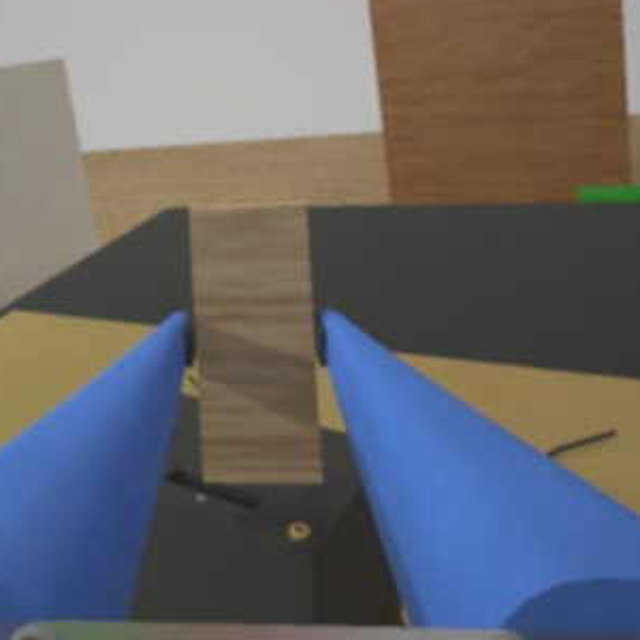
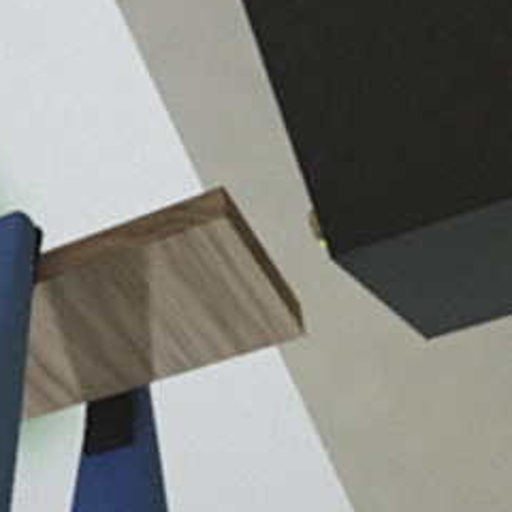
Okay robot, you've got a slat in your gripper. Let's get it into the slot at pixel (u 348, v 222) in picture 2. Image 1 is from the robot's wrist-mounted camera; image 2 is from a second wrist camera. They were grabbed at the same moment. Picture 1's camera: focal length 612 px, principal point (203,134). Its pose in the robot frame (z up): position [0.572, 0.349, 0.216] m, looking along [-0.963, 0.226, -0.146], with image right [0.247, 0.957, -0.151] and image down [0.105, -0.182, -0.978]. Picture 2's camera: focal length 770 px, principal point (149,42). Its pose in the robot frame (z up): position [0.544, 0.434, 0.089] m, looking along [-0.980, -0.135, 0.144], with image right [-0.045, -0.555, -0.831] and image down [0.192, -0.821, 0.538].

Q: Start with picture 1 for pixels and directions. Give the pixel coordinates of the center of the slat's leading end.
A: (262,476)

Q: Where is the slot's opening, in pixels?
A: (214,486)

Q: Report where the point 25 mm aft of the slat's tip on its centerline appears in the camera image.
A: (257,375)

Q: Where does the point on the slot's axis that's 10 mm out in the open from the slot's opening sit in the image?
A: (212,450)

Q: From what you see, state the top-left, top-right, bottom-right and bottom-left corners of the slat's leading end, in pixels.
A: (206,470), (321,471), (322,484), (203,482)

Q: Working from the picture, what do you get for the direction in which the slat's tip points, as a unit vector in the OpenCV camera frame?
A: [0.05, 1.00, -0.03]

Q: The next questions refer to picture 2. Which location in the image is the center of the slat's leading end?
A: (266,263)

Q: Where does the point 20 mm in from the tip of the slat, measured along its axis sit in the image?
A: (147,303)

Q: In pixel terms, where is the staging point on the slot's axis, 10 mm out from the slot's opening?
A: (293,241)

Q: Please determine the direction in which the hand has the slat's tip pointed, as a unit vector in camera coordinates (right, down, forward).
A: [0.88, -0.39, -0.27]

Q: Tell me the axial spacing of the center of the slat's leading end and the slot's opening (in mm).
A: 11.2

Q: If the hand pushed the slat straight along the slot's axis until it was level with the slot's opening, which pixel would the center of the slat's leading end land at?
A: (339,239)

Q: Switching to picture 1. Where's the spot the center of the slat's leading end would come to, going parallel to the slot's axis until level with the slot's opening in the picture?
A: (264,522)

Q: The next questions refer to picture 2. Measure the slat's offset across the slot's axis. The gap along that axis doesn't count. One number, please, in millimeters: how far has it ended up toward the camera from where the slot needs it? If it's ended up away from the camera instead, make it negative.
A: +20.7 mm

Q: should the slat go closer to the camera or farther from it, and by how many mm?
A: farther from the camera, 20.7 mm

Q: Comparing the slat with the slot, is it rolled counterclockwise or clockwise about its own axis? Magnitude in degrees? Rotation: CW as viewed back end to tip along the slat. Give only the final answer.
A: 27 degrees counterclockwise

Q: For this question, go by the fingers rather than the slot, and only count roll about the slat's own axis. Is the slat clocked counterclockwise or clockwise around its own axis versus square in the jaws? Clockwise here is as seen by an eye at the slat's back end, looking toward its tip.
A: clockwise
